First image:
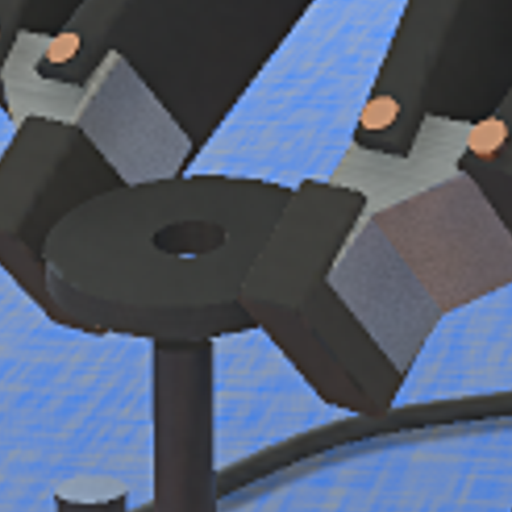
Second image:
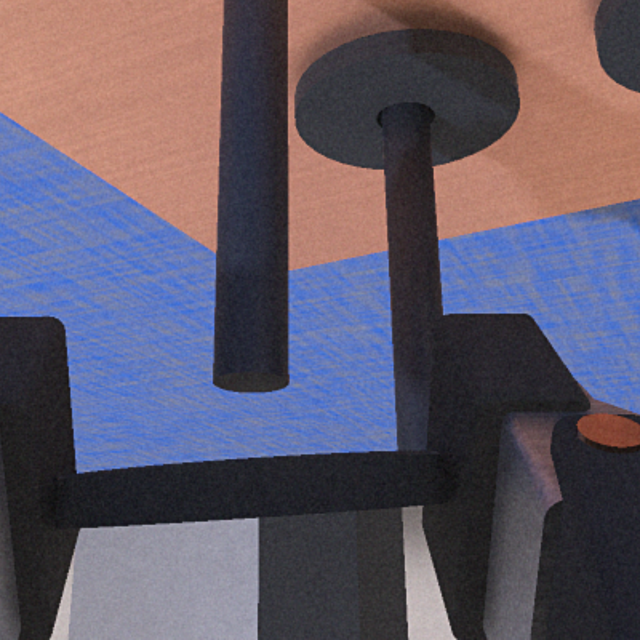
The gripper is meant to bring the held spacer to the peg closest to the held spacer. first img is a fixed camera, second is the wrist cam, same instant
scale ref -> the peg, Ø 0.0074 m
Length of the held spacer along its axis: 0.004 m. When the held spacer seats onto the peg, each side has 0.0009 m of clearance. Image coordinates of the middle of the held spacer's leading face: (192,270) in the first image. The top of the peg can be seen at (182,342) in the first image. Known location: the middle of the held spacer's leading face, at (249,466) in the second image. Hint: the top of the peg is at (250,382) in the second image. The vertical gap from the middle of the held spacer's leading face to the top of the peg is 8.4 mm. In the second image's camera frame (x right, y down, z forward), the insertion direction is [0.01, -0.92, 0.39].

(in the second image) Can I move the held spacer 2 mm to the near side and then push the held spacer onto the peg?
Not yet. That move goes the wrong way. Swing the held spacer's rear end 4 degrees left and 9 degrees to the near side, pivoting on its leading end. Shift the held spacer 2 mm to the far side. Then slide it straight on.

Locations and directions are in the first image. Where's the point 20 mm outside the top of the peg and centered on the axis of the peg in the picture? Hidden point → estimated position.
(179,180)

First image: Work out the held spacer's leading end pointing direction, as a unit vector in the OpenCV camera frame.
[0.05, 0.93, 0.36]

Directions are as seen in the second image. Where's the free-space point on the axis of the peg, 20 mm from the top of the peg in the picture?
(248,601)

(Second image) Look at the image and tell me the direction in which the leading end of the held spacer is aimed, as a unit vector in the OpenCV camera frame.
[-0.06, -0.97, 0.24]

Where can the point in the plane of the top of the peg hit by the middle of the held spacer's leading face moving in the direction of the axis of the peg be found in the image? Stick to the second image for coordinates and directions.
(250,376)

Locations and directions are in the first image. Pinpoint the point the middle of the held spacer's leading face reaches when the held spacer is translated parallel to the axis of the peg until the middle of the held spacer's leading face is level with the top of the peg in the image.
(193,337)

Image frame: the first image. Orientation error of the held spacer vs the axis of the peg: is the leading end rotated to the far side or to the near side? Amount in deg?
far side, 10 degrees
